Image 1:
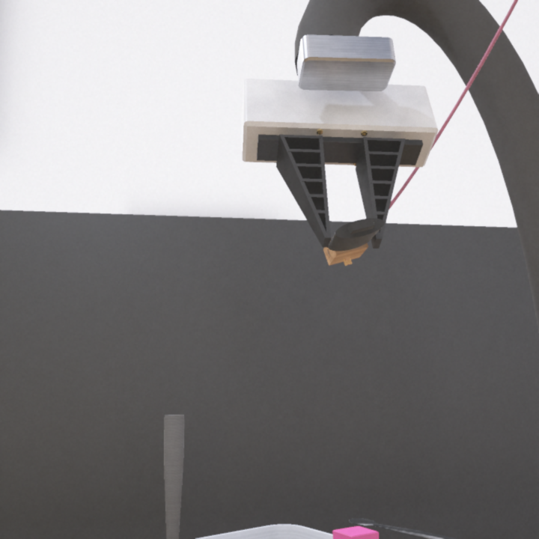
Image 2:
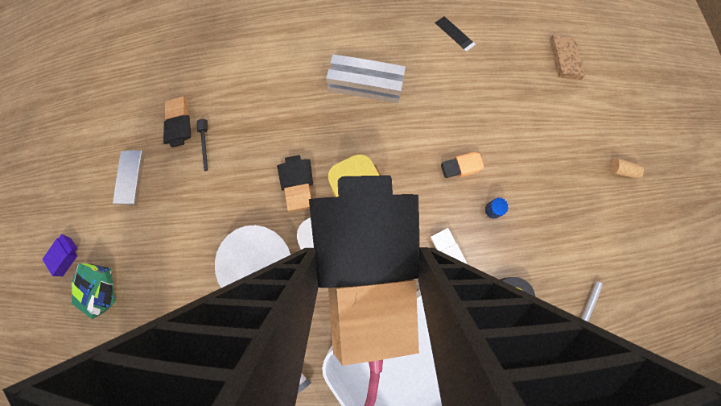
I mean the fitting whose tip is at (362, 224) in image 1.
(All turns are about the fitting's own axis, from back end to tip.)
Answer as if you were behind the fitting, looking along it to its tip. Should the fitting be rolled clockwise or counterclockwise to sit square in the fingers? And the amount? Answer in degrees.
counterclockwise, 17 degrees
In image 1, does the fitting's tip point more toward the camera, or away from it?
toward
